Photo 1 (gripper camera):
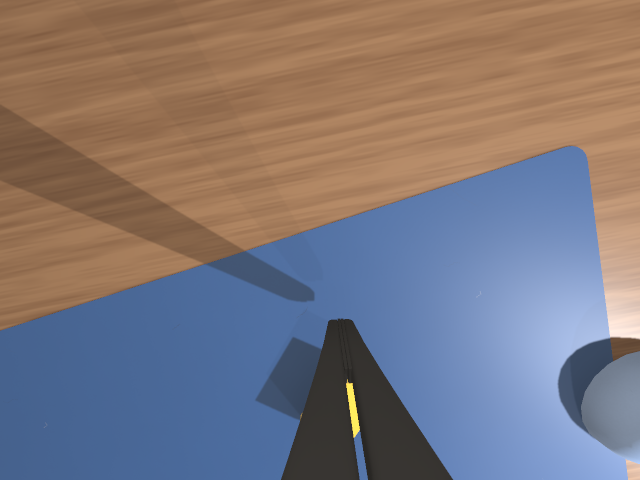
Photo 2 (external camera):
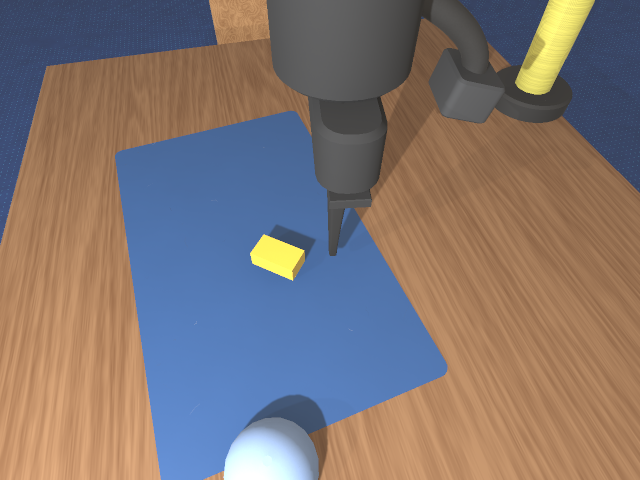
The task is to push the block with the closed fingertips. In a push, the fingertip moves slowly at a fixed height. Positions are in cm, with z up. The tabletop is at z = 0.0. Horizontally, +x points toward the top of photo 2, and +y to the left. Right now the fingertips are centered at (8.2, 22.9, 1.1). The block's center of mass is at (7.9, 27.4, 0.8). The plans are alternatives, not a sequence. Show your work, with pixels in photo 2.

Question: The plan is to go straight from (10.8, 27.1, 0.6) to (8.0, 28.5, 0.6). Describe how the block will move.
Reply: Center of mass: (278, 257)
Path: (283, 230) to (265, 257)
Looking along the push, its line passes 1.0 cm right of the center of mass.
Pushing on the right turns it counterclockwise.
Answer: It slides, and turns counterclockwise by about 45° (seen from above).

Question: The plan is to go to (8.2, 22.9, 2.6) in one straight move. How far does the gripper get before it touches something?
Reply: Path of the gripper's tip: (332, 251) to (332, 240)
Height above the table: 1.1 cm to 2.6 cm
Nothing is in the way.
Answer: All the way
